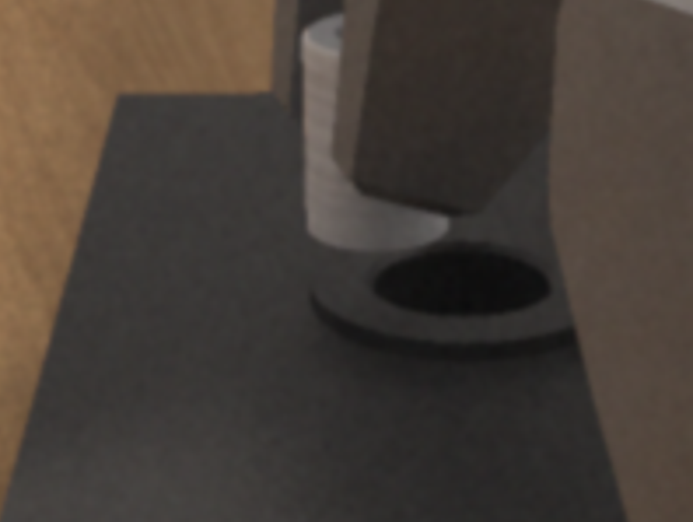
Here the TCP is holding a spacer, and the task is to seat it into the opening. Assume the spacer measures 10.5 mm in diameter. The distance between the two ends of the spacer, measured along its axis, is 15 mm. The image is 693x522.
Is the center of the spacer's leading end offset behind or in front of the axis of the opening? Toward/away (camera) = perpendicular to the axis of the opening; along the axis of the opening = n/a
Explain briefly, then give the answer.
Bottom at (377, 223), opening at (461, 277)
Gap along the axis ≈ 5.6 mm
Pushed straight in, it lands at (378, 291)
Its miss has a component of 14.3 px toward the viewer
Scale that way ≈ 5.36 px/mm
Offset = 14.3 / 5.36 = 2.7 mm
Final answer: In front
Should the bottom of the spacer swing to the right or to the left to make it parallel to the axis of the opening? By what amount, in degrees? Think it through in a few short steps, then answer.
Bottom at (377, 223)
10 mm back along its center line: (375, 97)
If it were straight, that would be at (376, 97)
The difference has a component of 0.6 px to the left
At about 13.69 px/mm, that's 0.6 / 13.69 = 0.0 mm
Its rear end leans asin(0.0 / 10) = 0° that way
Final answer: 0°
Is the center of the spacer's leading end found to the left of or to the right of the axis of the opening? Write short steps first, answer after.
Bottom at (377, 223), opening at (461, 277)
Gap along the axis ≈ 5.6 mm
Pushed straight in, it lands at (378, 291)
Its miss has a component of 83.2 px to the left
Scale that way ≈ 13.31 px/mm
Offset = 83.2 / 13.31 = 6.3 mm
Final answer: Left
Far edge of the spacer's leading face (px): (378, 197)
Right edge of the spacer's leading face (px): (448, 223)
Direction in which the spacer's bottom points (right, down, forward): [0.05, 0.94, 0.33]
